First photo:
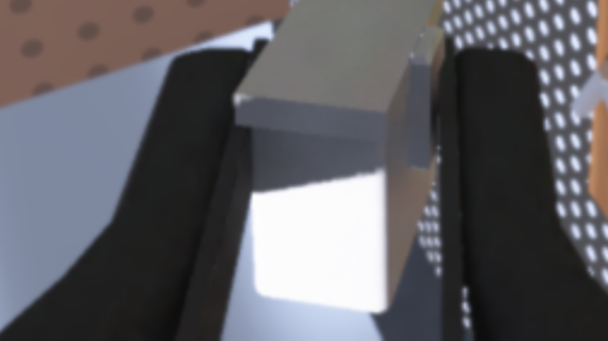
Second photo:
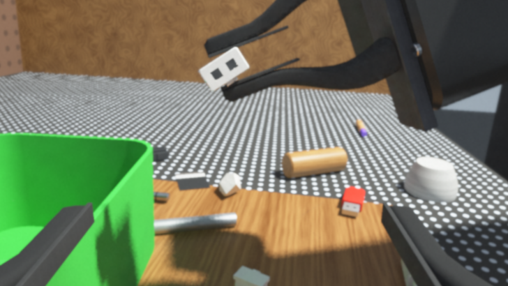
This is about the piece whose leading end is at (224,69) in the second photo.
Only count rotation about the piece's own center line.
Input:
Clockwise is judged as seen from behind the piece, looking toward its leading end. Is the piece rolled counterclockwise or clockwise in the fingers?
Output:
Clockwise
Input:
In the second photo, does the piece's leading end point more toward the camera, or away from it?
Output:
Toward
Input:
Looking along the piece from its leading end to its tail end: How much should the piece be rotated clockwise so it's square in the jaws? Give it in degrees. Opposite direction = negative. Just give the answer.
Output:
+12
